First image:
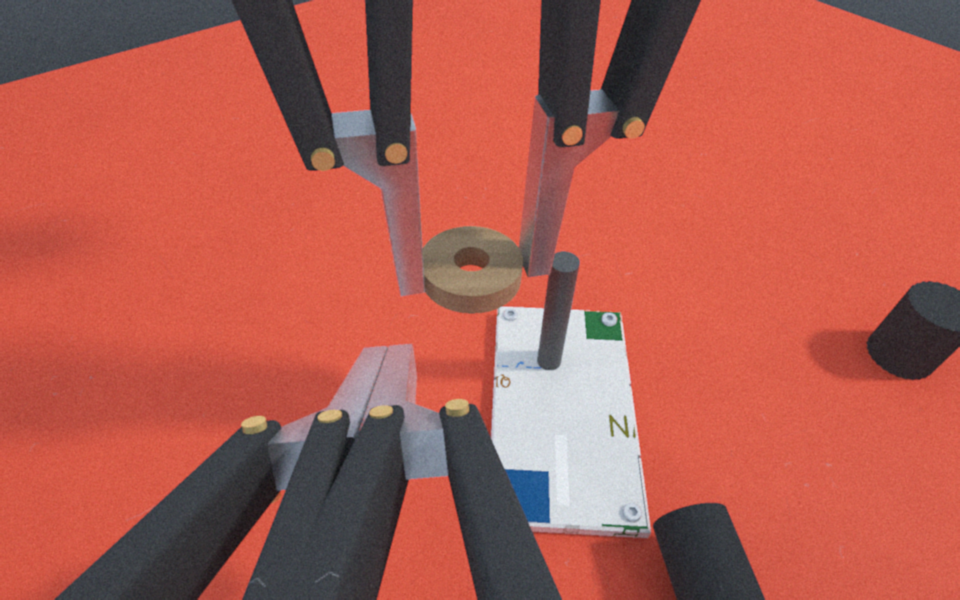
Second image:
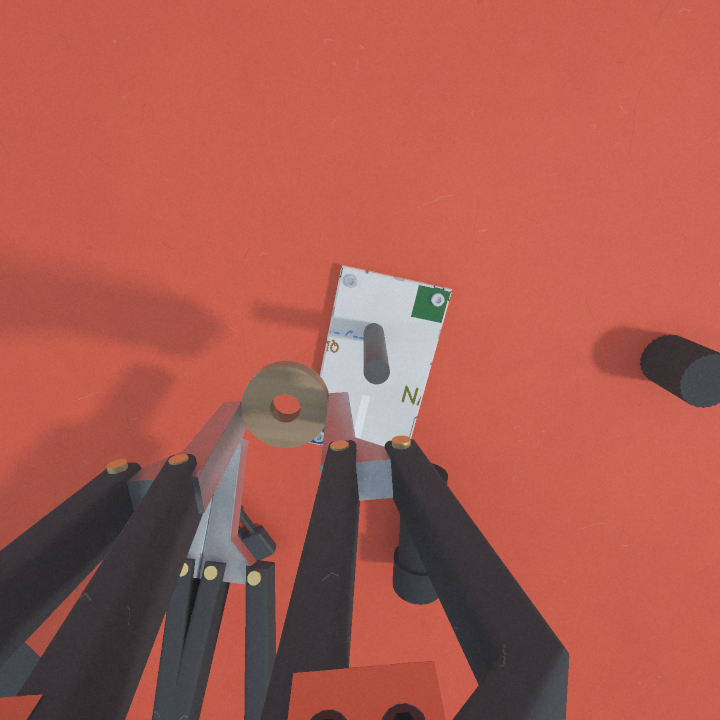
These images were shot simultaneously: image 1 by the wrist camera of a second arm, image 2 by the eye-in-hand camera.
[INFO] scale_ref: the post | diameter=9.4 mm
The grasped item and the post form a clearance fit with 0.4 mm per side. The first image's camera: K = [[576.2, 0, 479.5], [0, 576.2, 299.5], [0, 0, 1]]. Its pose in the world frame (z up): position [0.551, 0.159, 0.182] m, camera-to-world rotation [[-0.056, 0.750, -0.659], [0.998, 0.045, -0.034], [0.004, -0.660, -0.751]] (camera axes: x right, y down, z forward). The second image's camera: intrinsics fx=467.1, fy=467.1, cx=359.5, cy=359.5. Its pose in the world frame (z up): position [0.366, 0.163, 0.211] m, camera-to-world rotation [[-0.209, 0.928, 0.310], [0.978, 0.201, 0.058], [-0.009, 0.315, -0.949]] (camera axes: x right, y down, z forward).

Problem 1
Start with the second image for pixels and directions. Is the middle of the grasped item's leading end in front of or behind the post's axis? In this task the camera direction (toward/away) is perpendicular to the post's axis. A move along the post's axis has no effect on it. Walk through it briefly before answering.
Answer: The second image: leading end at (287, 400), post at (376, 372)
The first image: leading end at (471, 277), post at (565, 261)
Let g be the gap along the axis, d the offset away from the second image's camera, and s the offset to the right in the second image
s ≈ -29.2 mm
In the second image it looks 7.6 mm out along the axis: 0.34 g + 0.91 d + 0.24 s = 7.6
In the first image it looks -8.6 mm out along the axis: 0.72 g - 0.69 d + 0.13 s = -8.6
Solving: g = 6.4 mm, d = 13.7 mm
=> Behind

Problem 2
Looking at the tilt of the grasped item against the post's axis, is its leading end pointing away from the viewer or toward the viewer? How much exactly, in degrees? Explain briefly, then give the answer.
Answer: Leading end at (287, 400)
10 mm back along its center line: (284, 411)
If it were straight, that would be at (283, 412)
The difference has a component of 1.1 px toward the viewer
At about 2.76 px/mm, that's 1.1 / 2.76 = 0.4 mm
Its rear end leans asin(0.4 / 10) = 2° that way, so its leading end points away from the viewer
=> Away, 2°
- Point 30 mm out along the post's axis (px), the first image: (577, 184)
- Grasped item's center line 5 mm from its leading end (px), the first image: (471, 264)
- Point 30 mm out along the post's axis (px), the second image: (379, 406)
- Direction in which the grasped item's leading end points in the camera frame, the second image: [-0.02, -0.28, 0.96]
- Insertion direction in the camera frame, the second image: [0.01, -0.31, 0.95]
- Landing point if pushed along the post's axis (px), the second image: (290, 393)
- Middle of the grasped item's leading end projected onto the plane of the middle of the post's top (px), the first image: (471, 292)

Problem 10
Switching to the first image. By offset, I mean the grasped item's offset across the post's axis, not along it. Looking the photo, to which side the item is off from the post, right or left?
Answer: Left

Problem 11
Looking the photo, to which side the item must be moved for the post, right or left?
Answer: Right
